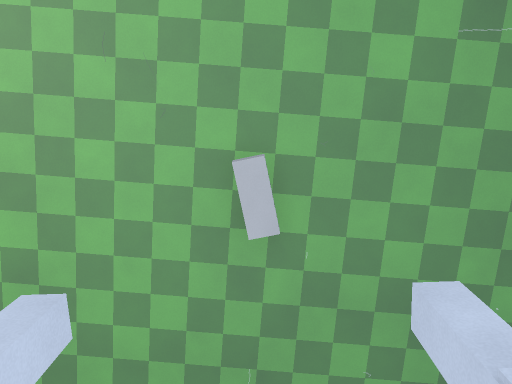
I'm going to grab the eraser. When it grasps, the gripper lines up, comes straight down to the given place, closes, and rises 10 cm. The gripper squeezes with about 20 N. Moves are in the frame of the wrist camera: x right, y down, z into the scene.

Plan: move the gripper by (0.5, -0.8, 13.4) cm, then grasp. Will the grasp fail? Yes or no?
No
